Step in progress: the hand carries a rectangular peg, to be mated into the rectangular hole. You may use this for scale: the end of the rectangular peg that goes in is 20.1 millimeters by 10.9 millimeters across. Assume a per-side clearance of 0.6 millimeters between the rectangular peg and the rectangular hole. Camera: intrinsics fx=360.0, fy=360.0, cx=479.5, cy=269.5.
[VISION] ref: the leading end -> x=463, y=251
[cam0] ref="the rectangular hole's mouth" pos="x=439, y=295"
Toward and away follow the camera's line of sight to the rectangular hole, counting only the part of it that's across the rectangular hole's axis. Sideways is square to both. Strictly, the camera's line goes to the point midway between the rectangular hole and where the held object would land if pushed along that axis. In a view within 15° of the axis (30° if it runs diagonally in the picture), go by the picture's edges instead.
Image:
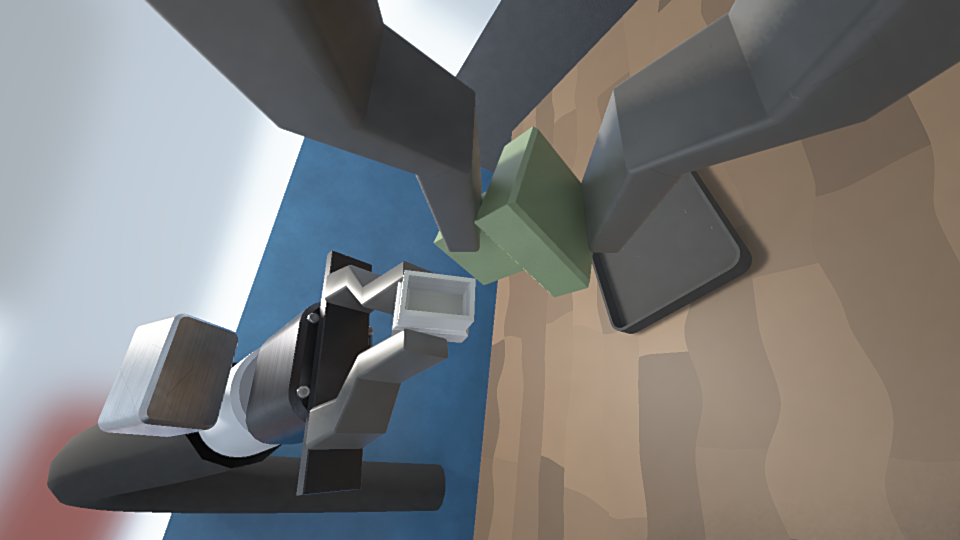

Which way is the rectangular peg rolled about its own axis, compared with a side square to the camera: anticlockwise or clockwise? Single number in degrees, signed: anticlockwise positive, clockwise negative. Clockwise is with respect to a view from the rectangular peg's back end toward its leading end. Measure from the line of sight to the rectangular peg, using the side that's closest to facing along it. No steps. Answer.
32

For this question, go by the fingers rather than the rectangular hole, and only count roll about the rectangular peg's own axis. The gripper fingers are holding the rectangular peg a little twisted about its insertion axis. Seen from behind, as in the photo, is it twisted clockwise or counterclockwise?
Clockwise

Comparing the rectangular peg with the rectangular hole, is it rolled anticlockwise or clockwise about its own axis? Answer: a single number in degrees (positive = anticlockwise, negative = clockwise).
-19

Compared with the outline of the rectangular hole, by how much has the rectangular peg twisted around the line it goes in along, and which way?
Clockwise, 19°.

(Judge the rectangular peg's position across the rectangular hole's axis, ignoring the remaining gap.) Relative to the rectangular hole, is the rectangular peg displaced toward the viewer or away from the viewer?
Away from the viewer

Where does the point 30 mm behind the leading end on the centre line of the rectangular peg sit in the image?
x=546, y=211

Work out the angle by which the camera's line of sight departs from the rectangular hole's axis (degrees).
21°

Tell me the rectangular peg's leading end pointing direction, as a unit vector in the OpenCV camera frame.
[-0.69, 0.28, 0.67]

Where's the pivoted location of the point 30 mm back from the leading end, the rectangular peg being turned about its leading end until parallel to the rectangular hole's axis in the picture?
x=492, y=192

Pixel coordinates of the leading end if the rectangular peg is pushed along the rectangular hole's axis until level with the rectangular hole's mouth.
x=451, y=277
